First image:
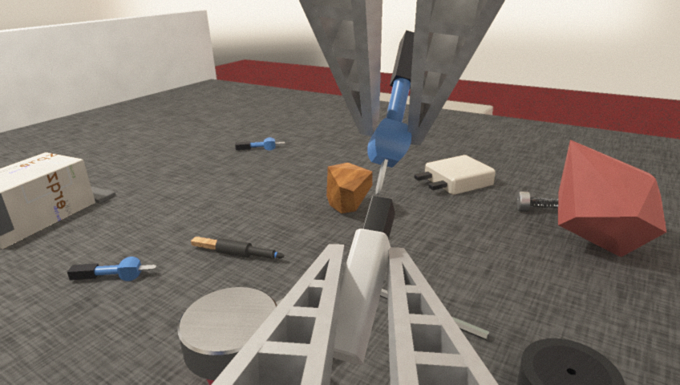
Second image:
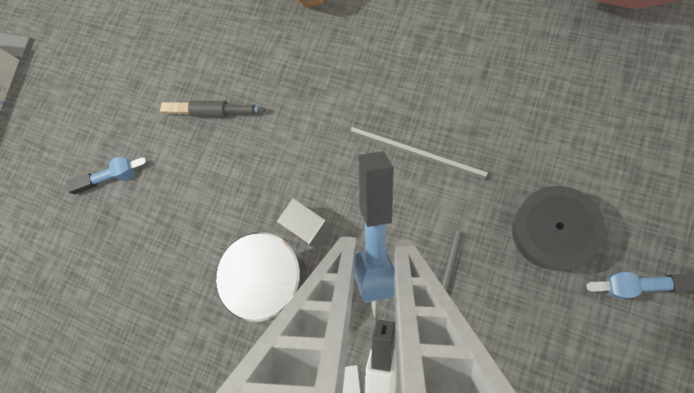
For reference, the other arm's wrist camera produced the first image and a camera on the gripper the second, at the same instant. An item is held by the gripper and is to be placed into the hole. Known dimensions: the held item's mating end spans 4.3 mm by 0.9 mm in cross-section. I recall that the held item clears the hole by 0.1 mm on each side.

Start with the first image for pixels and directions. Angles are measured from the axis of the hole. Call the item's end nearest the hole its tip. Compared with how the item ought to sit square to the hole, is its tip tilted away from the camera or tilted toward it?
Away from the camera
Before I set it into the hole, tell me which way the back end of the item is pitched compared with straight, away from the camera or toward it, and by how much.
Toward the camera by 13°
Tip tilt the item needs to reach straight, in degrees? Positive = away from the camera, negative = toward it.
-13°
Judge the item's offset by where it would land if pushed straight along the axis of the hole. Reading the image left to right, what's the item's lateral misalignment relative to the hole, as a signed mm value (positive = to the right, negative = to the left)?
-2.6 mm
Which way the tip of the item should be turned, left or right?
It should be turned to the left.
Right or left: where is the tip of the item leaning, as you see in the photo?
right
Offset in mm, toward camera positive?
-1.9 mm
